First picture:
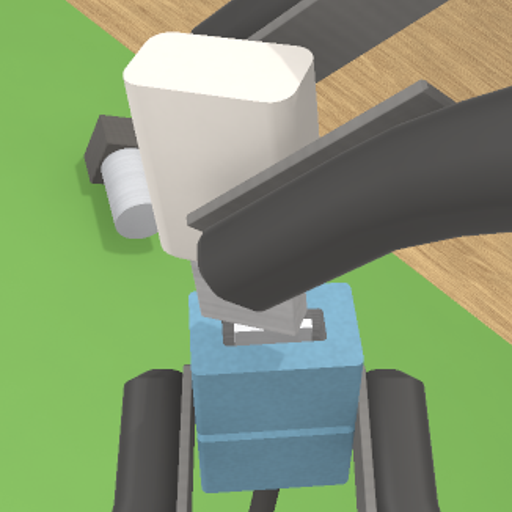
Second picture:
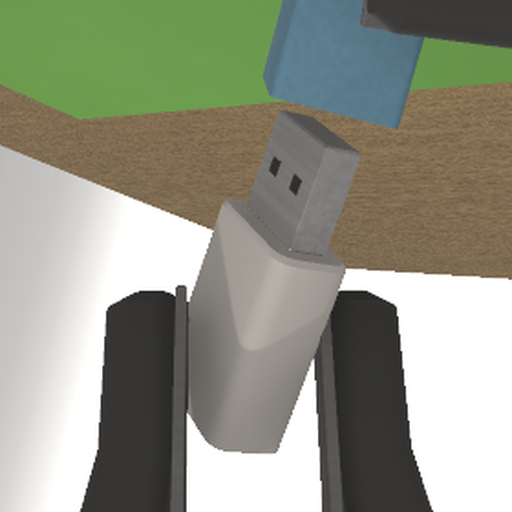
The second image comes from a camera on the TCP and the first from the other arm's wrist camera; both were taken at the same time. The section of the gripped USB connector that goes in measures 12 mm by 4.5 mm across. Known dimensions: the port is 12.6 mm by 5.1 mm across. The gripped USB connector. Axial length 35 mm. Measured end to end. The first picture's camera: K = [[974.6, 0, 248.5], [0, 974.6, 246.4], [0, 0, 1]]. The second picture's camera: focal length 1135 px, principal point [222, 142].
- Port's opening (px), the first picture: [273, 327]
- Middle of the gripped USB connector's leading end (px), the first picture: [254, 313]
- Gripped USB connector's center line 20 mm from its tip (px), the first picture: [235, 185]
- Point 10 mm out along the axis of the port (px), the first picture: [274, 272]
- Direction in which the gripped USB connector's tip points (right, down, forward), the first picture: [0.10, 0.72, 0.69]
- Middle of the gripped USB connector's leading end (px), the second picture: [319, 130]
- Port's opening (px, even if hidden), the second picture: [325, 100]
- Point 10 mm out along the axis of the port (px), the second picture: [300, 190]
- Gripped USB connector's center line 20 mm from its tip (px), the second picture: [260, 295]
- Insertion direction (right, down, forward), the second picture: [0.25, -0.96, -0.15]
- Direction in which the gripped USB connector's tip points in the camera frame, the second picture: [0.31, -0.92, -0.24]
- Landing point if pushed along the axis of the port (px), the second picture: [328, 99]
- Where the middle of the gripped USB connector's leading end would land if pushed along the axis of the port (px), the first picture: [254, 332]
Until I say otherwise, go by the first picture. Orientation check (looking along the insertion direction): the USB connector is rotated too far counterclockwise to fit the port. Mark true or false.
False
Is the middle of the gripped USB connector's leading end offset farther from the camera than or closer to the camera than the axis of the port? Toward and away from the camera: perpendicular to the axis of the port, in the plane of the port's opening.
Closer
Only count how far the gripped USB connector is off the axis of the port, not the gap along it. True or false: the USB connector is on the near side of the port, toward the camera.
True
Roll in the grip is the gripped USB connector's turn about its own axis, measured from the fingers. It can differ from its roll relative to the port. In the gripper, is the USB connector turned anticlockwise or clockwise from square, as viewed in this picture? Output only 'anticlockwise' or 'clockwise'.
clockwise
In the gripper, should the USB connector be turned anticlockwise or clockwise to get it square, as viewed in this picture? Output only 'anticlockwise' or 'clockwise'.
anticlockwise
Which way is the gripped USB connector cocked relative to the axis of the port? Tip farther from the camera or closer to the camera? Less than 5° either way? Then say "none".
none
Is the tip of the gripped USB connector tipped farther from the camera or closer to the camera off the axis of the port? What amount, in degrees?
3° closer
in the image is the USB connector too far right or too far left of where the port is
too far left
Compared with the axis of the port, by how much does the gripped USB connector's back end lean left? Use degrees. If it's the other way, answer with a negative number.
5
